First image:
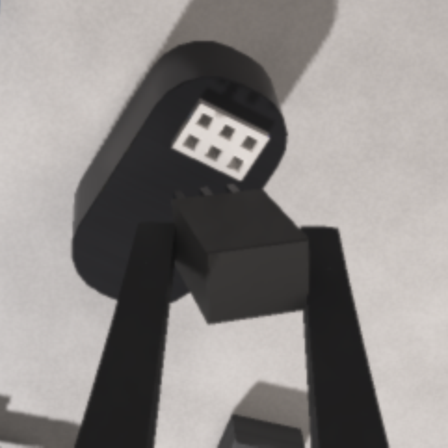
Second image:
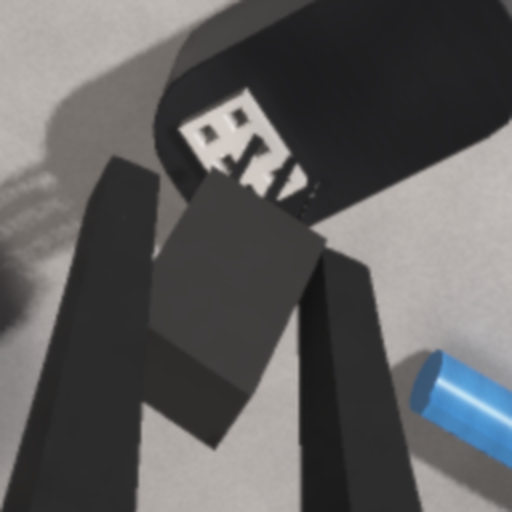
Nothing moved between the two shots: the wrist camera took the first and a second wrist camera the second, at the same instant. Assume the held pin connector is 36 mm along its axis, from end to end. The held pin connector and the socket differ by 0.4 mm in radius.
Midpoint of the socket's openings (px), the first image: [221, 142]
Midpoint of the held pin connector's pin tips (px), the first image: [204, 205]
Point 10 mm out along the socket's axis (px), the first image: [226, 170]
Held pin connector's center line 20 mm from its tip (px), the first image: [231, 243]
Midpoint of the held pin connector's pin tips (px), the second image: [282, 174]
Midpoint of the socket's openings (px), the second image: [242, 157]
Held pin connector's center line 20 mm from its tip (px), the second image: [225, 279]
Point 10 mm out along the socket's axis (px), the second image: [232, 196]
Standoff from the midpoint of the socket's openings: 10.7 mm
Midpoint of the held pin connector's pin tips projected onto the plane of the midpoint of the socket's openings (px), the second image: [291, 133]
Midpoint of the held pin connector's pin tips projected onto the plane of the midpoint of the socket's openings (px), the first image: [199, 174]

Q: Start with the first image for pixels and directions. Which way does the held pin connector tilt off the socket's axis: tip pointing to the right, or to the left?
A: Left

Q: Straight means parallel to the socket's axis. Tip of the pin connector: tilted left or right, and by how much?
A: Left by 11°

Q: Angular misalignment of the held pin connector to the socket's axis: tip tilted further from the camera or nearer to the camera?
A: Further

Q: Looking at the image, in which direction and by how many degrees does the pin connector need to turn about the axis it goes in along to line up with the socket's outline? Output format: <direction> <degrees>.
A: clockwise 31

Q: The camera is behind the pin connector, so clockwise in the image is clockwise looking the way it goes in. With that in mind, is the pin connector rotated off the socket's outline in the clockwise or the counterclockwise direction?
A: It's rotated off in the counterclockwise direction.

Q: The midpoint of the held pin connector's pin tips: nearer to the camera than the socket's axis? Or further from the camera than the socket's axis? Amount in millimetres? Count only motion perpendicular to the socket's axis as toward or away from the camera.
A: 5.8 mm further

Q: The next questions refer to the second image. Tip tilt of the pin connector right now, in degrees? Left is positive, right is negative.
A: -12°

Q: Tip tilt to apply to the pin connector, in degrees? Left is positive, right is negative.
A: +12°

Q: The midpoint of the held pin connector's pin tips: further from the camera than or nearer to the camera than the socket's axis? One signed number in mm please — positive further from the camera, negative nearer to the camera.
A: -5.3

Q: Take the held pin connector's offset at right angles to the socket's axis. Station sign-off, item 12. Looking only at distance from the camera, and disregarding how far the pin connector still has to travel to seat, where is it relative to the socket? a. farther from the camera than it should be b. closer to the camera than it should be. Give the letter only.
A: b
